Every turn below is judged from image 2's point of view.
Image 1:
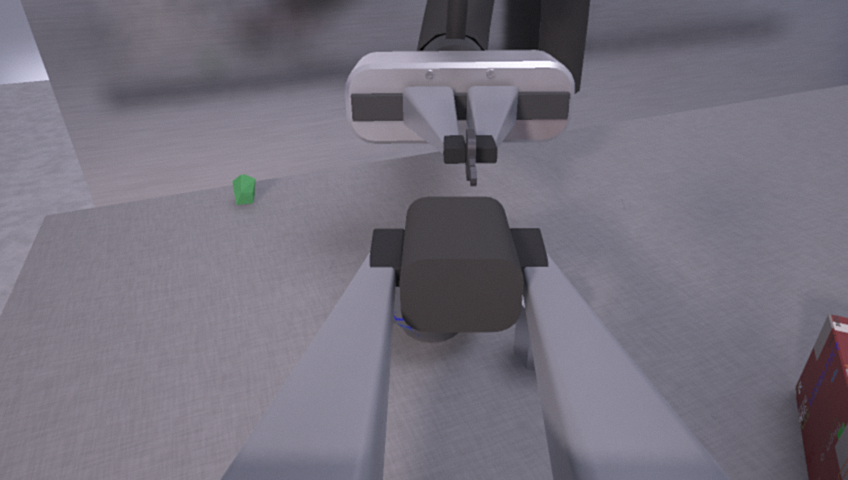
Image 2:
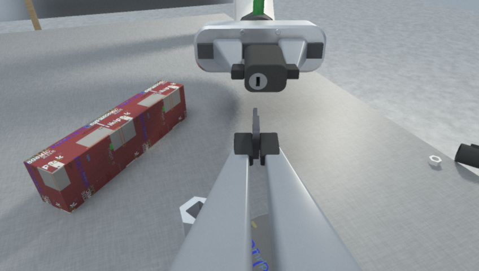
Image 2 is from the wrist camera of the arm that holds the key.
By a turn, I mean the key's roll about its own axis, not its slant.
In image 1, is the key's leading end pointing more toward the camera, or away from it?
Toward

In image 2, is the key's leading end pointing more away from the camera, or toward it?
Away
